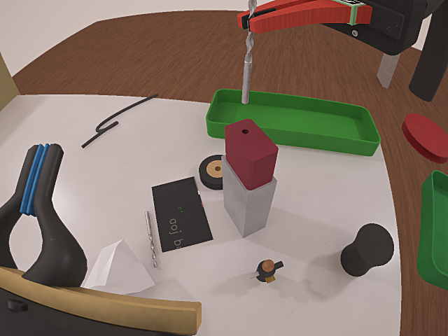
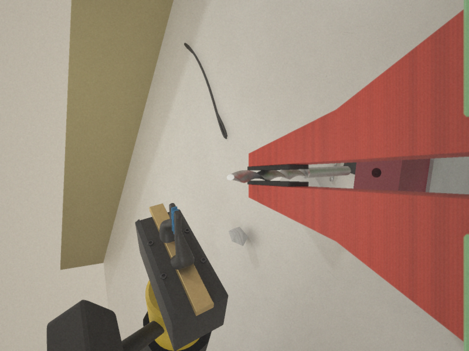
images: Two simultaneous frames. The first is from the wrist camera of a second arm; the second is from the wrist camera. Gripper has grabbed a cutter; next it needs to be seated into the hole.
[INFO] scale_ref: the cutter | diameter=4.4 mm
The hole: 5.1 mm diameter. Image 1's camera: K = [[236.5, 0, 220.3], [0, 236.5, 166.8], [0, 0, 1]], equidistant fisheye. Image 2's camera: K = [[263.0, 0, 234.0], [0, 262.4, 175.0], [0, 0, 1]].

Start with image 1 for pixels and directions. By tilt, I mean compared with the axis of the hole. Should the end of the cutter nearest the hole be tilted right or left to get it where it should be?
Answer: right

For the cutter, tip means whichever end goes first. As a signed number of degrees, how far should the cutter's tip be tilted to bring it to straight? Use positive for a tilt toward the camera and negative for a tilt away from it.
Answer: +2°

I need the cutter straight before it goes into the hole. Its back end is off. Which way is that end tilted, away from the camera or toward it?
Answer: Toward the camera.

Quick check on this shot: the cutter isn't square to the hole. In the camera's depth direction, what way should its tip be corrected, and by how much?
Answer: Toward the camera, 2°

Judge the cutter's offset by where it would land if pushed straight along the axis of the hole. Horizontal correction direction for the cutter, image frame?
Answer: right

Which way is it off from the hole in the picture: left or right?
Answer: Left
